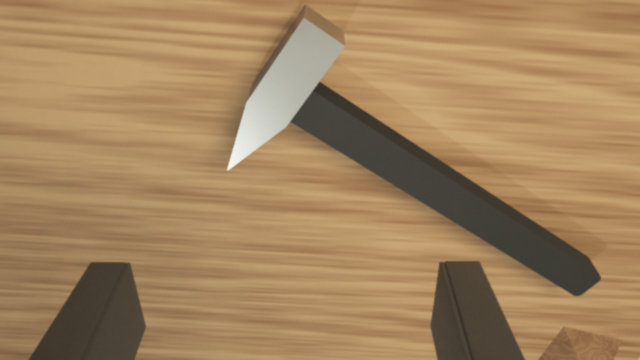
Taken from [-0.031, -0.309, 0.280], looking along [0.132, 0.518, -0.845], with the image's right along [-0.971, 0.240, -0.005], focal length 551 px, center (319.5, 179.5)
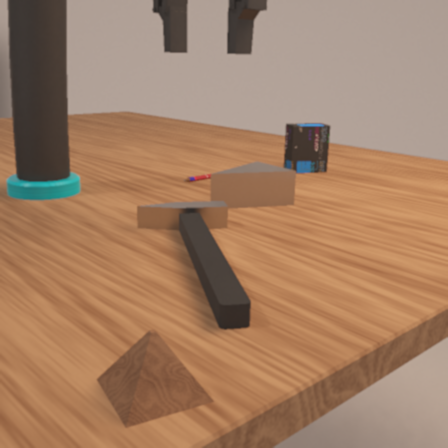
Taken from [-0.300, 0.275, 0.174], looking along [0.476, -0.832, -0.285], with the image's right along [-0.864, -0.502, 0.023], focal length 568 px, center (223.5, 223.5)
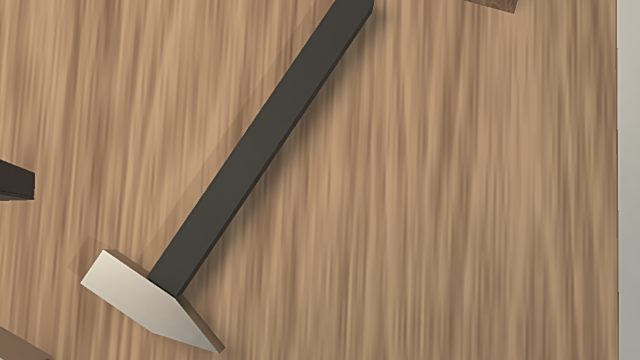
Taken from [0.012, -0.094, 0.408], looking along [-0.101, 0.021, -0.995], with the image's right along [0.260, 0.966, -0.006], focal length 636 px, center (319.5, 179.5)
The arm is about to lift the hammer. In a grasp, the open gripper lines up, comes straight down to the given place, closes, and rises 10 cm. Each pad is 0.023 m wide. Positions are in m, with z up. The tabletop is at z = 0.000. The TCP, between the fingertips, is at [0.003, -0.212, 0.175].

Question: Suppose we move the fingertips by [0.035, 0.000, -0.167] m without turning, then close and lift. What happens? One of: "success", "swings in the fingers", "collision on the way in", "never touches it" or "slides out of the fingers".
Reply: collision on the way in

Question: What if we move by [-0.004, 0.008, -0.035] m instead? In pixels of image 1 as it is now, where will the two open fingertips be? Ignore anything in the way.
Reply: [191, 234] and [431, 233]

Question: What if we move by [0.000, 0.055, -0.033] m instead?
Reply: [226, 339] and [439, 338]

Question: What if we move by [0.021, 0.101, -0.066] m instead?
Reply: [226, 357] and [393, 357]

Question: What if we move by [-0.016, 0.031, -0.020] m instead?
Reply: [242, 311] and [486, 310]
